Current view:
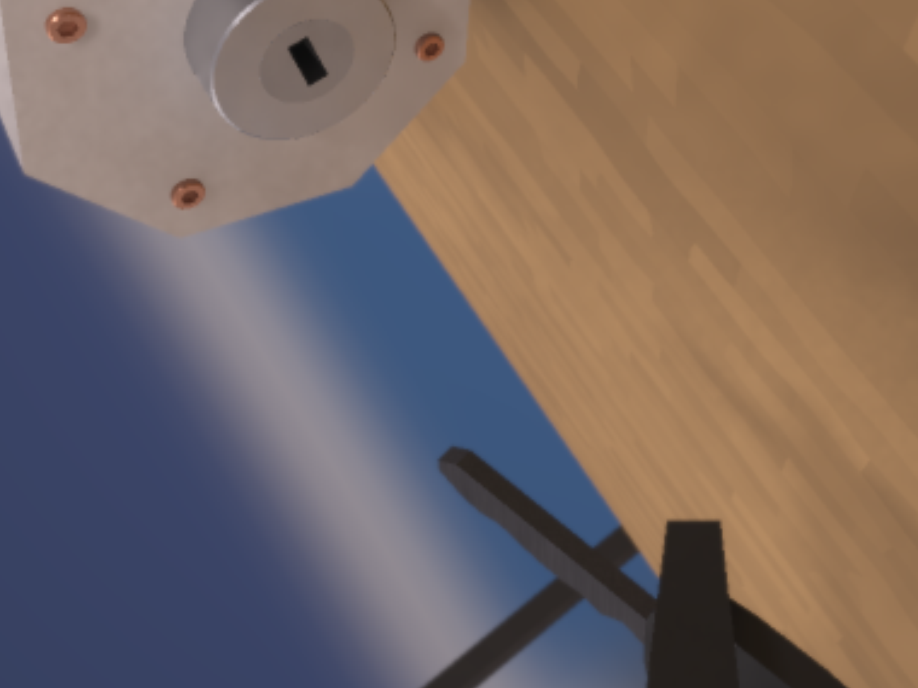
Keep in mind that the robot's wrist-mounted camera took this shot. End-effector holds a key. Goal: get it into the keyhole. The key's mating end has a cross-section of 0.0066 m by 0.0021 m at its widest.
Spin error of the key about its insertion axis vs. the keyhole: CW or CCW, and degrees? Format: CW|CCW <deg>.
CW 12
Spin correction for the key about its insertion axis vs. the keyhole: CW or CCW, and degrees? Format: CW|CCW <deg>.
CCW 12
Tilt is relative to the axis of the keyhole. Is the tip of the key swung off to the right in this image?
No.
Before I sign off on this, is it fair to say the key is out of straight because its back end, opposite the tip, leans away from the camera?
Yes
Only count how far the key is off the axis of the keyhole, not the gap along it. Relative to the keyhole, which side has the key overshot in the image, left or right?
Left
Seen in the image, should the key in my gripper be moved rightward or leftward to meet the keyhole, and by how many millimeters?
Rightward, 12.4 mm
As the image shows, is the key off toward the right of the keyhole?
No
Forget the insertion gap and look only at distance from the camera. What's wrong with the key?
Too far from the camera.
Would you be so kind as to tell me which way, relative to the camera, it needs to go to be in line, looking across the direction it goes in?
Toward the camera
